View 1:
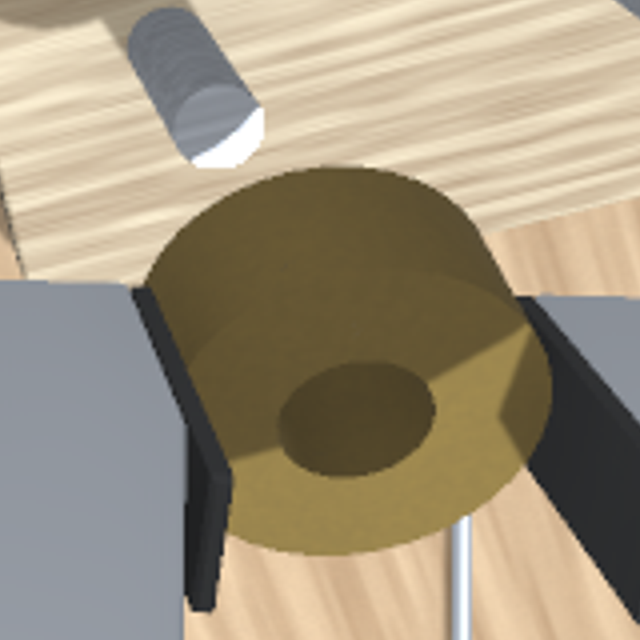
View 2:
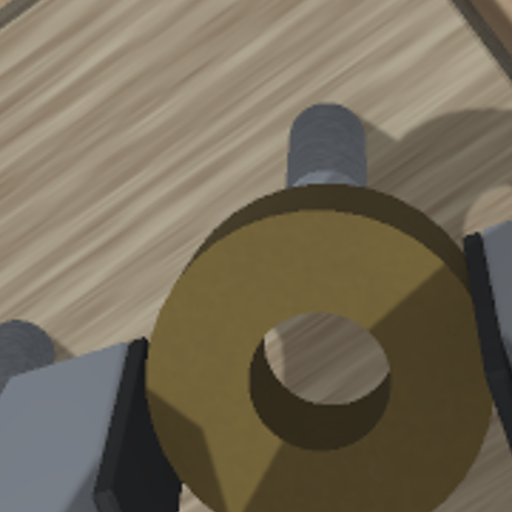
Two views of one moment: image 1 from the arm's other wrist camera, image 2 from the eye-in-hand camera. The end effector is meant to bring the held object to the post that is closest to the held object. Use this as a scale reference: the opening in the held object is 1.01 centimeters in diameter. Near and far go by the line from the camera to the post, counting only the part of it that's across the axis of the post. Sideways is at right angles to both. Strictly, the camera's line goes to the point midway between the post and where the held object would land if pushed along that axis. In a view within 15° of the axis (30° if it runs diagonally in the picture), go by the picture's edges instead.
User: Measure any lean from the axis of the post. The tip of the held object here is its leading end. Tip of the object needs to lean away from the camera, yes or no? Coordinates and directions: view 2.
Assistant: No
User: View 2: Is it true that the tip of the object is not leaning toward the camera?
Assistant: Yes
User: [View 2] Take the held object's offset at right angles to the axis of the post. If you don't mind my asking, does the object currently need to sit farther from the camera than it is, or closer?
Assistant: farther
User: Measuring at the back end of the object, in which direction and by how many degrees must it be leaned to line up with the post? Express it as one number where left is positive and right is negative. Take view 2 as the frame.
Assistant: -3.5°
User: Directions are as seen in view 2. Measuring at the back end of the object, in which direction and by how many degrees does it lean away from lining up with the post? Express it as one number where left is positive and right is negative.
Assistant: +3.5°
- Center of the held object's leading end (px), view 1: (310, 308)
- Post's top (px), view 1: (218, 127)
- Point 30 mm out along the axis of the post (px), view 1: (316, 286)
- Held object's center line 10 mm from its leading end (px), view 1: (348, 402)
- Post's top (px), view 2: (326, 210)
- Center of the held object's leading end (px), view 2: (330, 340)
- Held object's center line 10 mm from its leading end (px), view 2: (321, 375)
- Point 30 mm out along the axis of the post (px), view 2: (324, 345)
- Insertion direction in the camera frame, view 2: [0.00, -0.29, 0.96]
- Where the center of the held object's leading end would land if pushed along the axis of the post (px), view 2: (330, 199)
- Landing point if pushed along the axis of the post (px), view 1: (208, 137)
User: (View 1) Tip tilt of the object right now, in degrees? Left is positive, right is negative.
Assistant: -5.9°
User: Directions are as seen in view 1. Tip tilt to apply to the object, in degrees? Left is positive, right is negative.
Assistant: +5.9°
